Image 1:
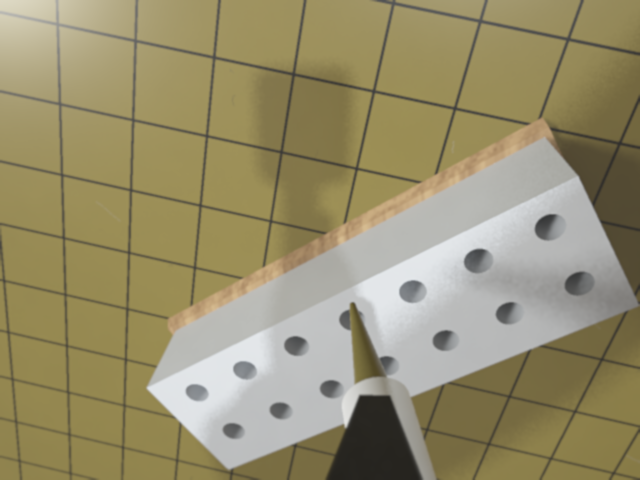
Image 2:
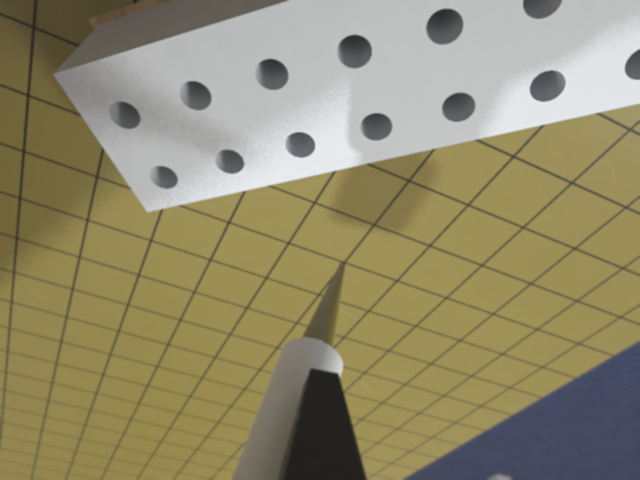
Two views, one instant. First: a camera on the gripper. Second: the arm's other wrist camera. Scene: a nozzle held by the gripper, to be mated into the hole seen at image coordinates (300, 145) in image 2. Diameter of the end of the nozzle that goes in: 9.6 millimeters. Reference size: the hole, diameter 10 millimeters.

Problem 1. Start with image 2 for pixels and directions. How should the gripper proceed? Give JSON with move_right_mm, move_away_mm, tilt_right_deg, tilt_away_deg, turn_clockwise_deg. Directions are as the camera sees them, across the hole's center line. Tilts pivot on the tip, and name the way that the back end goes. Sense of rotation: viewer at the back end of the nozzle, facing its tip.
{"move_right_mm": -17.6, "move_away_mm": -19.7, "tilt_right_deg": 10, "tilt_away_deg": 4, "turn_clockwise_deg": 0}
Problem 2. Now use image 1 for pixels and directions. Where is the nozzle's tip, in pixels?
(352, 304)
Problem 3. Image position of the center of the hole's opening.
(412, 291)
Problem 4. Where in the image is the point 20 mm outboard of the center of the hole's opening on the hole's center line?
(416, 326)
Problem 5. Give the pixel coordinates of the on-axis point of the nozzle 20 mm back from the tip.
(363, 350)
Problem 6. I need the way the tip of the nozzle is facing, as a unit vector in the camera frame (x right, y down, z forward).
[-0.10, -0.50, 0.86]
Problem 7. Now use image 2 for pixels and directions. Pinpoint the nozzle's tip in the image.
(342, 264)
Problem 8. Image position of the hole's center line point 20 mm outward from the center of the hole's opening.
(293, 182)
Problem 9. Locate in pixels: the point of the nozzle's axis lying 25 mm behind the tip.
(323, 323)
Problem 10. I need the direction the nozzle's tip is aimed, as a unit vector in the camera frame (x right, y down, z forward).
[0.24, -0.60, 0.76]
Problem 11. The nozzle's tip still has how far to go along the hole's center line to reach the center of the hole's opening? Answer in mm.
33 mm
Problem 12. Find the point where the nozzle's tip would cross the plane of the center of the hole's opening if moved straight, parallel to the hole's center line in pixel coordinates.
(346, 198)
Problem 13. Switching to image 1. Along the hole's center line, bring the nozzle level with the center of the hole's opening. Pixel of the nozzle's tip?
(355, 249)
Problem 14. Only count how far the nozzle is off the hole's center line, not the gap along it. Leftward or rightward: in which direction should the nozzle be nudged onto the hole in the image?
Rightward
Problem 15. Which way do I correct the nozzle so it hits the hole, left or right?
right
